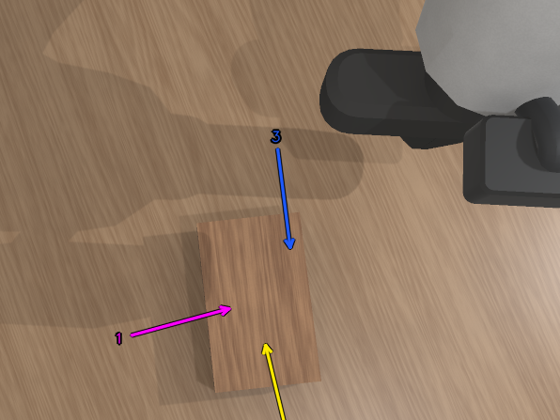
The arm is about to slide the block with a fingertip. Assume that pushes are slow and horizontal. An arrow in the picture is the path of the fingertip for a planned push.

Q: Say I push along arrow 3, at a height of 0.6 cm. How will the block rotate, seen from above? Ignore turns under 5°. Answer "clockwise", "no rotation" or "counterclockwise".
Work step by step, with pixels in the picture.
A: The push goes from (277, 149) to (290, 247).
In the picture, it goes mostly down.
The center of mass is at (256, 303).
The push's line passes right of the center of mass.
Pushing down, right of the center of mass, turns it clockwise.
Answer: clockwise
